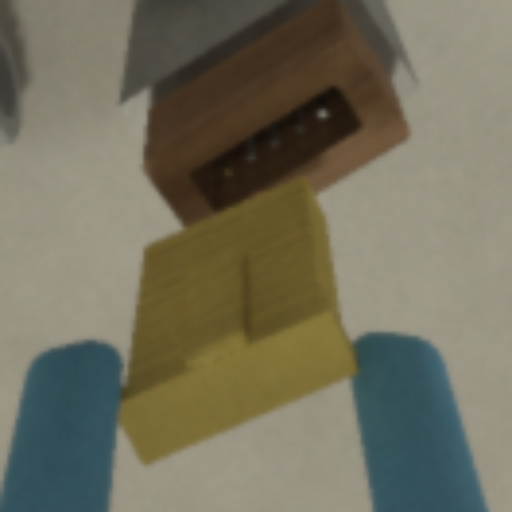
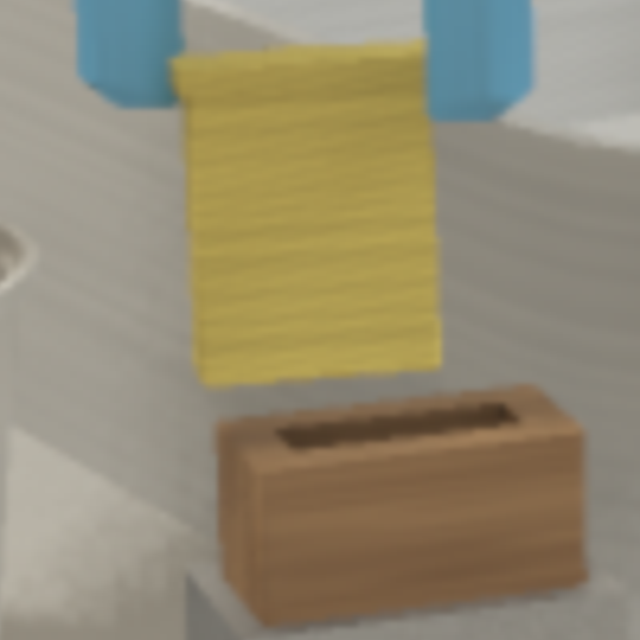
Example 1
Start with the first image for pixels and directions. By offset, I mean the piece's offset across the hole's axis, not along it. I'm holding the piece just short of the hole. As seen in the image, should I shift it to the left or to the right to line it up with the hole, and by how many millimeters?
To the right, 4.9 mm
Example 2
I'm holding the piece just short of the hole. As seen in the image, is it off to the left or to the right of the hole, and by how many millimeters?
To the left, 4.9 mm
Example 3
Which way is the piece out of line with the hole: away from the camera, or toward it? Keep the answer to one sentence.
It is out of line away from the camera.
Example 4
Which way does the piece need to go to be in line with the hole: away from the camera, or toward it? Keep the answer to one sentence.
It needs to go toward the camera.
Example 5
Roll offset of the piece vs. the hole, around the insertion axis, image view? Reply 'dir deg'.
cw 7
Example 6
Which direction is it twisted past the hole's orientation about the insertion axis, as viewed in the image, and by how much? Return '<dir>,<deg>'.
clockwise,7
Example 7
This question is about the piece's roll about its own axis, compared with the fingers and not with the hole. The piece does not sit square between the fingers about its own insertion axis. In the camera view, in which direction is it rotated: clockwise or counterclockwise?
Counterclockwise
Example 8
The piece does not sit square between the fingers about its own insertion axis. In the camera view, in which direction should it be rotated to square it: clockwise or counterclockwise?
Clockwise
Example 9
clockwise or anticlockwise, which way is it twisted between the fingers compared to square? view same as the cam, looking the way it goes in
anticlockwise
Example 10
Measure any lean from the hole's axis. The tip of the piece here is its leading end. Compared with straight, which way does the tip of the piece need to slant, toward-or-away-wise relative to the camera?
Toward the camera
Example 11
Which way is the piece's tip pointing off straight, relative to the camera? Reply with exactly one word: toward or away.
away
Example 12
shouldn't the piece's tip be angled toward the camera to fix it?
yes
